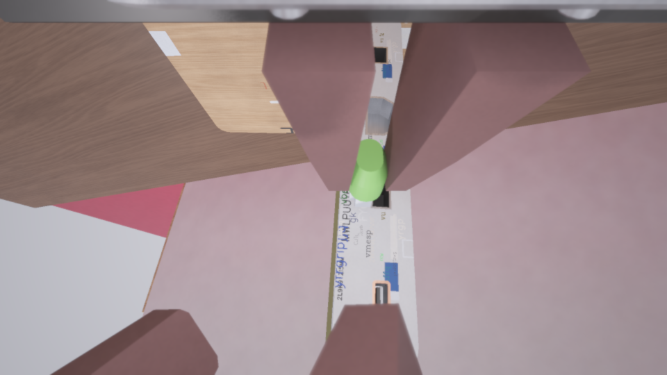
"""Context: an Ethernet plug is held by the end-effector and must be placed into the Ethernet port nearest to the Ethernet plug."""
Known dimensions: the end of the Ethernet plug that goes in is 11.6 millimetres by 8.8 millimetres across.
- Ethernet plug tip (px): (361, 194)
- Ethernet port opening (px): (380, 194)
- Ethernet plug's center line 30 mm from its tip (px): (368, 160)
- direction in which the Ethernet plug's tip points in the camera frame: [0.02, 0.40, 0.92]
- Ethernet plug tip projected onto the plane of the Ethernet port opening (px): (361, 196)
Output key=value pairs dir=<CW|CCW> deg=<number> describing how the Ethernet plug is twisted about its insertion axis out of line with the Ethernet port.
dir=CCW deg=4
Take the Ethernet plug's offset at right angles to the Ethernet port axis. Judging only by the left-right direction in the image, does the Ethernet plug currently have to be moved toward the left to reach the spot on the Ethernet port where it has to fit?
No
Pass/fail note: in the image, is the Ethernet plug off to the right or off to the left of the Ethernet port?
Off to the left
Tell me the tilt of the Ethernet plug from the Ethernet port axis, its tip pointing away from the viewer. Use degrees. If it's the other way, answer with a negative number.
2
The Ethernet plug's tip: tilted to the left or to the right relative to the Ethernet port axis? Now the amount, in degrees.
right, 1°
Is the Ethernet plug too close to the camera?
Yes.
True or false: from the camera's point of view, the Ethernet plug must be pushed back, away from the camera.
True
